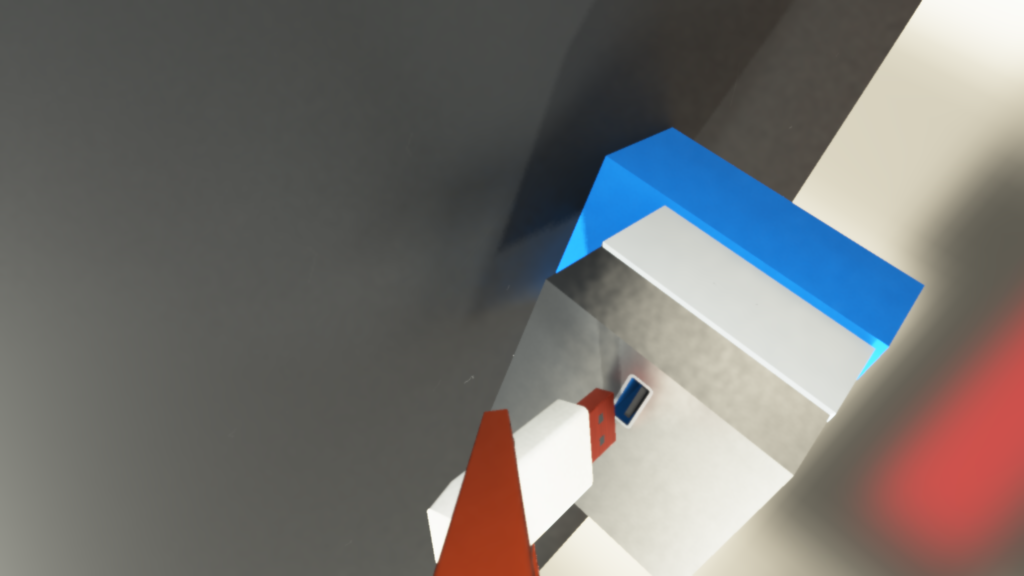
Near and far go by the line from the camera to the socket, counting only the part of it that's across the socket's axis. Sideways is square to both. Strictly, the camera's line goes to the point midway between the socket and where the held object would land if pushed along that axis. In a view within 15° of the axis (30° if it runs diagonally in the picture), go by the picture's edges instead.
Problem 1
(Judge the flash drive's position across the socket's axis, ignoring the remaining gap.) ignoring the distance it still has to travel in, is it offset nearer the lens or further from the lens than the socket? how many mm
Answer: further from the lens, 5 mm

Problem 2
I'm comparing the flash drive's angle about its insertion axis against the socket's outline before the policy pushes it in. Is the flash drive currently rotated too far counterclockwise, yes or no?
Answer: Yes.

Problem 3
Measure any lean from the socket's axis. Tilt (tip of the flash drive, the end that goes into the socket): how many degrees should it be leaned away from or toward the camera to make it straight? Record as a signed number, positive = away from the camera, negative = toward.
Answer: -3.1°

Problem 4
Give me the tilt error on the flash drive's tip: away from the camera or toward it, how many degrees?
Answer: Away from the camera, 3.1°
